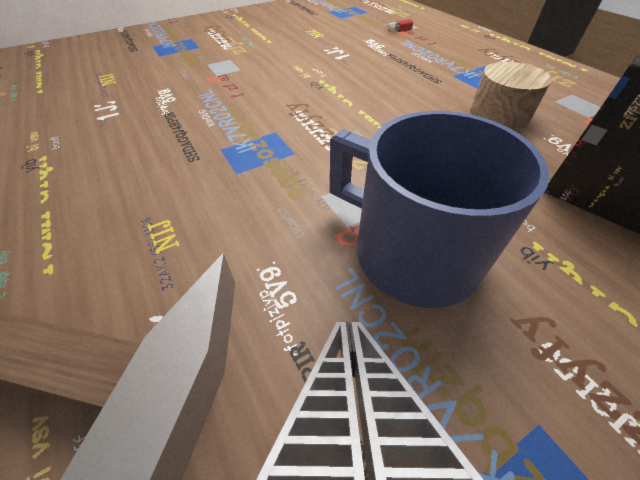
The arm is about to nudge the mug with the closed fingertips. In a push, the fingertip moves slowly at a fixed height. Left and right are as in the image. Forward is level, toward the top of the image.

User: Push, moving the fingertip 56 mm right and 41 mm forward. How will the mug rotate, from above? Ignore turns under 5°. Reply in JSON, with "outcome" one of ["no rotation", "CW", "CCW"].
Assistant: {"outcome": "CCW"}

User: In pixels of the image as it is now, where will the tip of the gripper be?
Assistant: (452, 256)

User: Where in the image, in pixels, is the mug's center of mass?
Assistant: (421, 214)

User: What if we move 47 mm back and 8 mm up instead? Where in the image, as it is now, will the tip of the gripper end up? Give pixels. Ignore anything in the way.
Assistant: (357, 465)

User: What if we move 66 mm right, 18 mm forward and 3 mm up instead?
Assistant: (490, 293)

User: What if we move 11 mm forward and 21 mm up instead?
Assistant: (349, 286)

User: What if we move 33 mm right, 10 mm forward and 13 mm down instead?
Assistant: (413, 325)

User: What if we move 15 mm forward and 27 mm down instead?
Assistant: (343, 327)
